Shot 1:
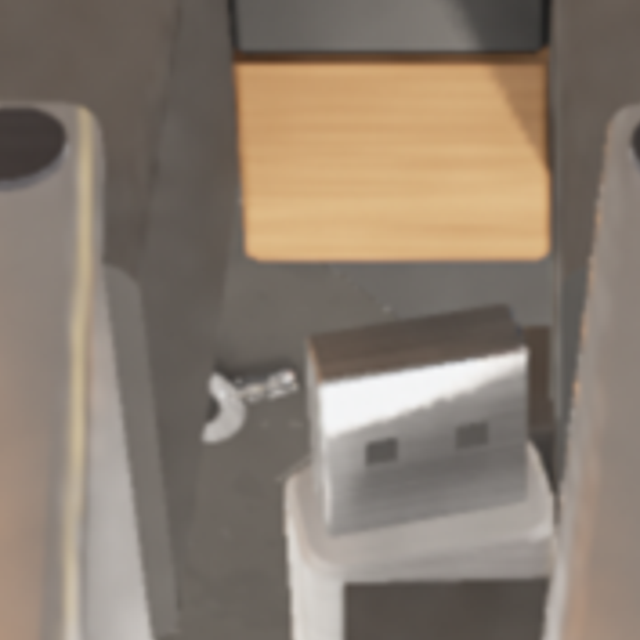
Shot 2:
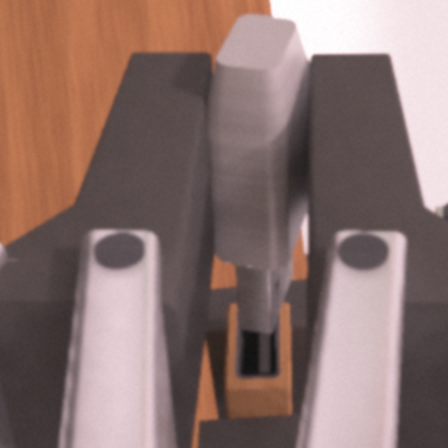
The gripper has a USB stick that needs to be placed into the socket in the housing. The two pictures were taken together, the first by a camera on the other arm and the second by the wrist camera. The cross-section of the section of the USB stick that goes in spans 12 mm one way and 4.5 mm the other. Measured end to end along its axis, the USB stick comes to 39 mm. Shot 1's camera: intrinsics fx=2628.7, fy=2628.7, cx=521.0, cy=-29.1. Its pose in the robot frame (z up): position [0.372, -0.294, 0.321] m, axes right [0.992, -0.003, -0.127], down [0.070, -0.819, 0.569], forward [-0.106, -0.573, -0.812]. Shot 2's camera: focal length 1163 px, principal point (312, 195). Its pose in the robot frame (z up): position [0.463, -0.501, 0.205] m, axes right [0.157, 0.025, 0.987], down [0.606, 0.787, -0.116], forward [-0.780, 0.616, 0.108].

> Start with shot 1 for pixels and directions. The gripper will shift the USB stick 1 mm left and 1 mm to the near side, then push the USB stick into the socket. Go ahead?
Not yet. That move goes the wrong way. Turn the USB stick 14.2° counterclockwise, as seen from its rear end. Move the USB stick 1 mm left and 1 mm to the far side. Then guide it straight in.

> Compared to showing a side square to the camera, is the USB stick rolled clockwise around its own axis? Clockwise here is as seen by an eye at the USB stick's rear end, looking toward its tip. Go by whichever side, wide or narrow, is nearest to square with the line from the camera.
Yes

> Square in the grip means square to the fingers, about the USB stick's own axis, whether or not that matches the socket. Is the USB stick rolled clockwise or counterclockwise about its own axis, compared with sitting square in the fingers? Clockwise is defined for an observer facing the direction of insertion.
Clockwise
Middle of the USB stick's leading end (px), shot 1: (416, 341)
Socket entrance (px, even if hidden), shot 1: (400, 211)
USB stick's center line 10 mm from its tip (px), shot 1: (420, 470)
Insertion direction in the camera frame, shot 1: [0.00, -0.83, -0.55]
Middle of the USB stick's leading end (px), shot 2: (266, 300)
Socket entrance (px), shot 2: (258, 342)
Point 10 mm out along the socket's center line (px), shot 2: (255, 287)
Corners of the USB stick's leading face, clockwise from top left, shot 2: (261, 268), (293, 273), (272, 335), (237, 329)
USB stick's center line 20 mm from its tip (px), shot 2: (262, 178)
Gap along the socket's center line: 8 mm
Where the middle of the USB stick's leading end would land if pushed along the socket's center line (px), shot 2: (267, 345)
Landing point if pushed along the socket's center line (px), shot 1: (413, 226)

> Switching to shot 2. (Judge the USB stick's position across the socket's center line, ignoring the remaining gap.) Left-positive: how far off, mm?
-1 mm

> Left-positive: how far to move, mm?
1 mm
